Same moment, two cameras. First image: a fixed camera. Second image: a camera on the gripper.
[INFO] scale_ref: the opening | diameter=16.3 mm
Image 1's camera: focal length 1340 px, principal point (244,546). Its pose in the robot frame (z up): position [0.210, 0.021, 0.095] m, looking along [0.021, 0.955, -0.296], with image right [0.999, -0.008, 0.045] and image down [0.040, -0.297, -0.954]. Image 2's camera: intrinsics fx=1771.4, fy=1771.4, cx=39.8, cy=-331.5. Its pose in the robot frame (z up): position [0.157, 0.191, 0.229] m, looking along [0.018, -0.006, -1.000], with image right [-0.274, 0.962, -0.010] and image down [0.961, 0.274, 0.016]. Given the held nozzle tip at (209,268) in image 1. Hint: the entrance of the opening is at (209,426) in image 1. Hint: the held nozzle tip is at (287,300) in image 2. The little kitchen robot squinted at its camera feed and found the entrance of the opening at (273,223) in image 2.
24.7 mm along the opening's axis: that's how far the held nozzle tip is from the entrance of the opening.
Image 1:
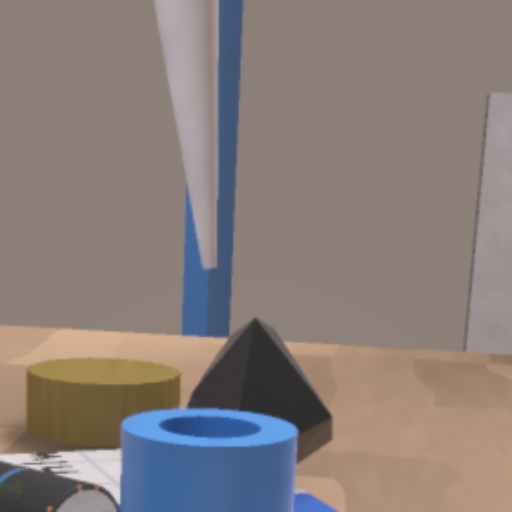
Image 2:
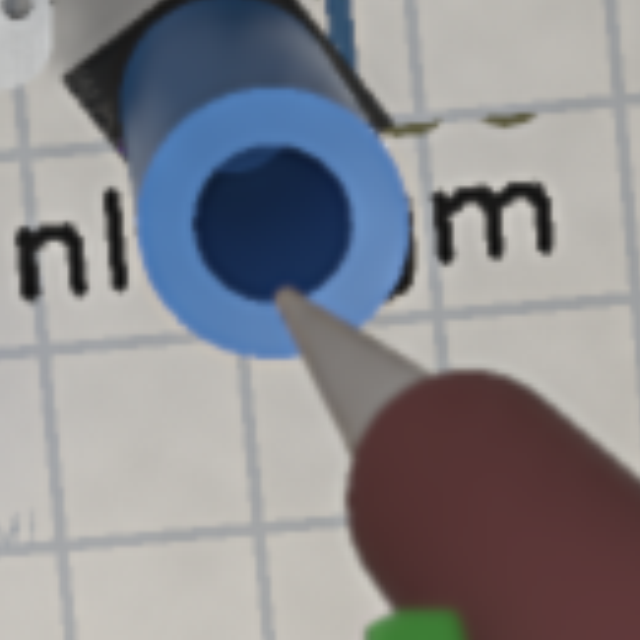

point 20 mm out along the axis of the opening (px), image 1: (214,298)
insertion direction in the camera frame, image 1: [-0.04, 0.95, 0.30]
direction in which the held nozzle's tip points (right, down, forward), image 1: [0.08, 0.97, 0.21]
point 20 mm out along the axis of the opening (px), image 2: (299,296)
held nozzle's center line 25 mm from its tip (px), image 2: (371,392)
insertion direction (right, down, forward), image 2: [0.01, -0.02, 1.00]
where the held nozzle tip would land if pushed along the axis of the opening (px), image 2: (255,209)
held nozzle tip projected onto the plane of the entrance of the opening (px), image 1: (203,429)

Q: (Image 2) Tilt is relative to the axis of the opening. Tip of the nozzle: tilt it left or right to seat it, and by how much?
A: Right by 8°

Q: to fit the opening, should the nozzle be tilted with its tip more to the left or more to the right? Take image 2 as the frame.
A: right

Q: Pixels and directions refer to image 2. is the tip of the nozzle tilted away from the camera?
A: yes

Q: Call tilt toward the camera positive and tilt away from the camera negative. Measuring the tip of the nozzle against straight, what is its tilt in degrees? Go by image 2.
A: -3°

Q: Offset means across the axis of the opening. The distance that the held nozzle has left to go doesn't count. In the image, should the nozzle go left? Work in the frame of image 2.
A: No

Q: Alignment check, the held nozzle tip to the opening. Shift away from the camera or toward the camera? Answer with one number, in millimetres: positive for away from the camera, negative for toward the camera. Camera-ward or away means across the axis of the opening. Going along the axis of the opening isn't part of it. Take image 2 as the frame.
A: 1.9

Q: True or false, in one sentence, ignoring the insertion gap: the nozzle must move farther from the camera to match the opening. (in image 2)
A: True, it must move farther from the camera.

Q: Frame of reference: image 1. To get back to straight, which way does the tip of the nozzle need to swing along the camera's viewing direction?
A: Away from the camera

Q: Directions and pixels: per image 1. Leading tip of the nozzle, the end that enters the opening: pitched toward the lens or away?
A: Toward the lens
